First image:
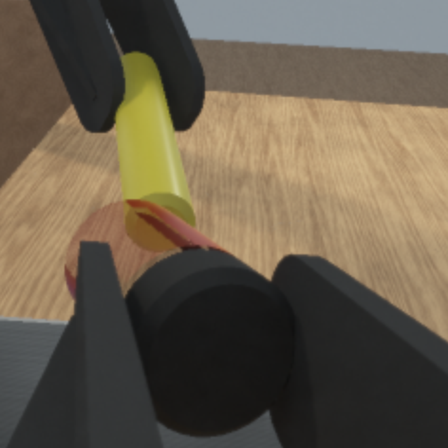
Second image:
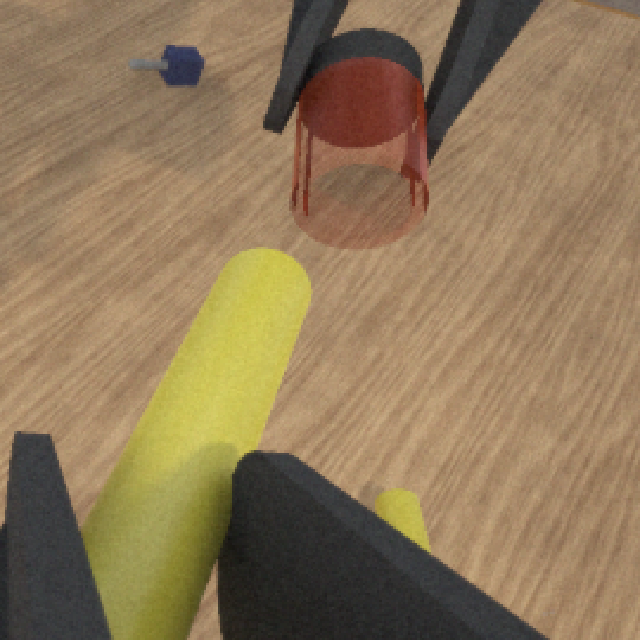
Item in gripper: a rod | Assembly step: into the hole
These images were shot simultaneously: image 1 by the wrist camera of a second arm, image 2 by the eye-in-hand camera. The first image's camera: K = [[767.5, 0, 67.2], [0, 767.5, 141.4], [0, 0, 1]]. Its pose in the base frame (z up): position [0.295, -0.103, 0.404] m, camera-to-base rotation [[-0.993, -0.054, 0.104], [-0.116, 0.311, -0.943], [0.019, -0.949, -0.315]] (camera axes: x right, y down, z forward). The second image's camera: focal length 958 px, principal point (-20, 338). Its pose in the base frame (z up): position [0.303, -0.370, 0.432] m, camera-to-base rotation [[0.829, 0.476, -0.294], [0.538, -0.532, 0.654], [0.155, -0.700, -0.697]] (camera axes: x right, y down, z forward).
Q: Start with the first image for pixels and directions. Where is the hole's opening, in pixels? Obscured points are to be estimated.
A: (129, 263)

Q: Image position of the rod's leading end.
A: (161, 227)

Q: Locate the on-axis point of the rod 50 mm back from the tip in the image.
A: (143, 122)

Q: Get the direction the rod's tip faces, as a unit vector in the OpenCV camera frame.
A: [-0.02, 0.44, -0.90]

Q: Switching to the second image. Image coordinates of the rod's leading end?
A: (266, 284)

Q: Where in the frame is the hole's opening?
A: (357, 203)

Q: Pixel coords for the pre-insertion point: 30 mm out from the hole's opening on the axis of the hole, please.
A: (355, 339)

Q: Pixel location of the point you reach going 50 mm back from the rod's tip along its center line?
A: (181, 471)

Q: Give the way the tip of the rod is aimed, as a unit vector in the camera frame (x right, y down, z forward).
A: [0.43, -0.48, 0.77]

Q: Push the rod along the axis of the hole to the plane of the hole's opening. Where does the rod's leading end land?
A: (275, 187)

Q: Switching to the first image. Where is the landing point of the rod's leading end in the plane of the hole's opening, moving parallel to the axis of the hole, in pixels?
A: (207, 263)

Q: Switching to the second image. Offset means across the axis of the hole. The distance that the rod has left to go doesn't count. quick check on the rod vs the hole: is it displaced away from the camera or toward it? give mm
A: toward the camera, 3.6 mm

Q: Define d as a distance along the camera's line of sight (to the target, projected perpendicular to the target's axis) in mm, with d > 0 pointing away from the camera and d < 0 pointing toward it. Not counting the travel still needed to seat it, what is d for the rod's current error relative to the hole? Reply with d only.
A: -3.6

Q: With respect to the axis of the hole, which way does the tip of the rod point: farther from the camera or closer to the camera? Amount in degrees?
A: farther, 20.5°

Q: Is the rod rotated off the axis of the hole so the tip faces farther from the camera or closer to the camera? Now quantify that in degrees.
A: farther, 20.5°

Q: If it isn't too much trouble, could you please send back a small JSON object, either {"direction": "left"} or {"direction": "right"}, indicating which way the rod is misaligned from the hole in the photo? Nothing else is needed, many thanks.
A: {"direction": "left"}

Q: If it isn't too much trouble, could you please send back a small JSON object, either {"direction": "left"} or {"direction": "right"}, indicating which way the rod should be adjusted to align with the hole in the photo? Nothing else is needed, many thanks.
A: {"direction": "right"}

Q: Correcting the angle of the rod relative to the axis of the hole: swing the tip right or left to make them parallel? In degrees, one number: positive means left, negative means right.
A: 7.5

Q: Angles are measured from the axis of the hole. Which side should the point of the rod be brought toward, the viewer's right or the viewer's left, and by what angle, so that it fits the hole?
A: The viewer's left, 7.5°

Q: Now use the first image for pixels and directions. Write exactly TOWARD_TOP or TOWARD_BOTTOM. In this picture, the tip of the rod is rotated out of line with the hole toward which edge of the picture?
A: TOWARD_BOTTOM

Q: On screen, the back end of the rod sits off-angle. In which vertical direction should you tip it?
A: Down
